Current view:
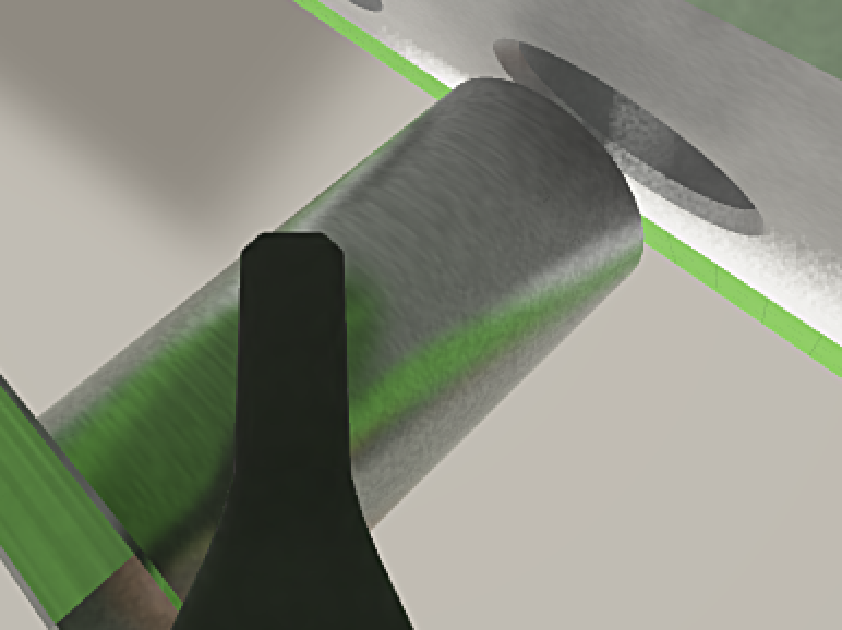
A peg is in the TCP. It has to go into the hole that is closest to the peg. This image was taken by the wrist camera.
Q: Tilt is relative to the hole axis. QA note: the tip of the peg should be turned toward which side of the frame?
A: Left

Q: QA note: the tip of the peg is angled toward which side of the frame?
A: Right

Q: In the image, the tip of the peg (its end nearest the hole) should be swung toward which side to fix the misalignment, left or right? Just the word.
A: left

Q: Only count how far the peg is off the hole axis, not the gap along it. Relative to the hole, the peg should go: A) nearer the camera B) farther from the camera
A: A

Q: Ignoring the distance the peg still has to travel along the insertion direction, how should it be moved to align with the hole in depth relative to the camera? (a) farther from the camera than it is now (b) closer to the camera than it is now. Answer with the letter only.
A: b

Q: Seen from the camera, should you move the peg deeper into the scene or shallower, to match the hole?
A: Shallower

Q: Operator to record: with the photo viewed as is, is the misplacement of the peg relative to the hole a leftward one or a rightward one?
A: Leftward

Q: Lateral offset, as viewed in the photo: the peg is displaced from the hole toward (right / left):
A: Left

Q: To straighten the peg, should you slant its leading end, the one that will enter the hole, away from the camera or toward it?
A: toward

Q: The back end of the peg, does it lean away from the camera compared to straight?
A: No

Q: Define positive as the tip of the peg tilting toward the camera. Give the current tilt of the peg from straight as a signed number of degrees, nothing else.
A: -26
